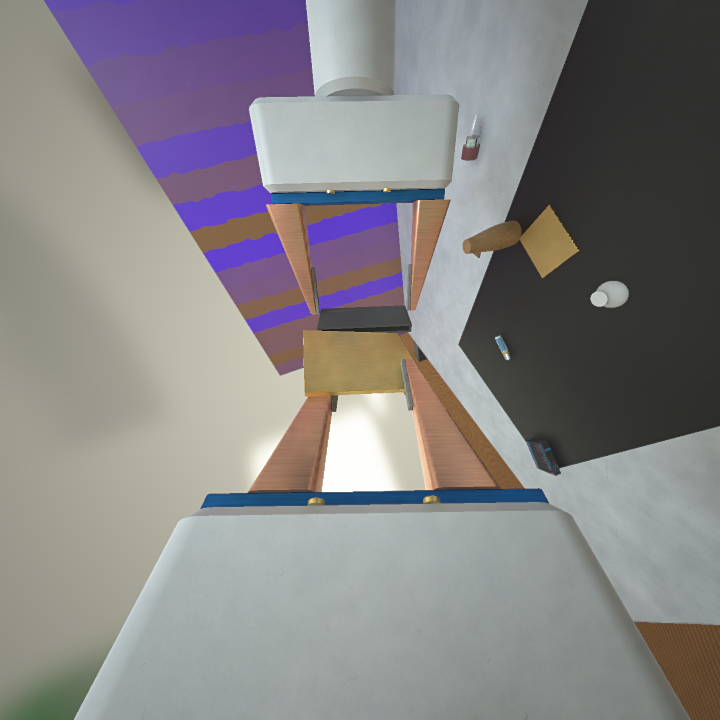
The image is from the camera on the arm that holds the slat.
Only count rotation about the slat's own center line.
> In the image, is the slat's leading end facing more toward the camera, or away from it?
away

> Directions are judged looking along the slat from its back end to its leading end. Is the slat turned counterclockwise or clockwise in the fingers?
clockwise

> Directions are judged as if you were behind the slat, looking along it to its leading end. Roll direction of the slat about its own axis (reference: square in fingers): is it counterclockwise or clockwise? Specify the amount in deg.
clockwise, 11°

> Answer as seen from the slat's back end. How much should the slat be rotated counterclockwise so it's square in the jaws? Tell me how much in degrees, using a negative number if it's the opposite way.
11
